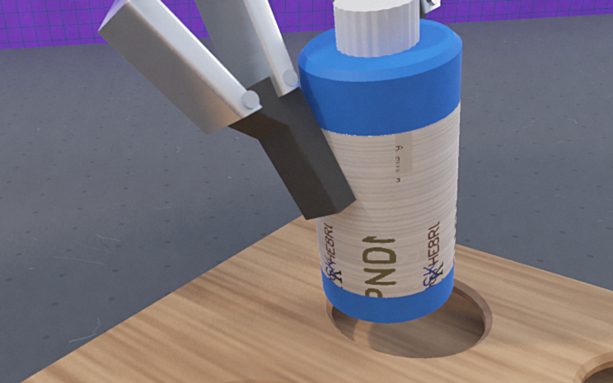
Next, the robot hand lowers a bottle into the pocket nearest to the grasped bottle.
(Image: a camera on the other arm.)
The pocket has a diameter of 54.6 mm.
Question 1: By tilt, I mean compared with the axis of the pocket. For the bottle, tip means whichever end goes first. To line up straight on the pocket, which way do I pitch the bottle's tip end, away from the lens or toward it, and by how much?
Toward the lens, 8.2°

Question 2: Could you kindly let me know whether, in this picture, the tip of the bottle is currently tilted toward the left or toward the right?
The tip is tilted toward the right.

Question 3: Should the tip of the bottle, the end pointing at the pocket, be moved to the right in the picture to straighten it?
No

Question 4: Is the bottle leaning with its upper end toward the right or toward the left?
Its upper end is leaning toward the left.

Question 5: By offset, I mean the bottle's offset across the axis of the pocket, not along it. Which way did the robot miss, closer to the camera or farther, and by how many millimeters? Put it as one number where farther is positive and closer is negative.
-3.5 mm

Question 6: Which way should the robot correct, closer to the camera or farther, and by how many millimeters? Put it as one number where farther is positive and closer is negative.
+3.5 mm

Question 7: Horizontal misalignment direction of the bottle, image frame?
left

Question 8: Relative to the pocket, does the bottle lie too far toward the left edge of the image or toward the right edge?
It lies too far toward the left edge.

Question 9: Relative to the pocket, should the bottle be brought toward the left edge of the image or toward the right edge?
It should be brought toward the right edge.
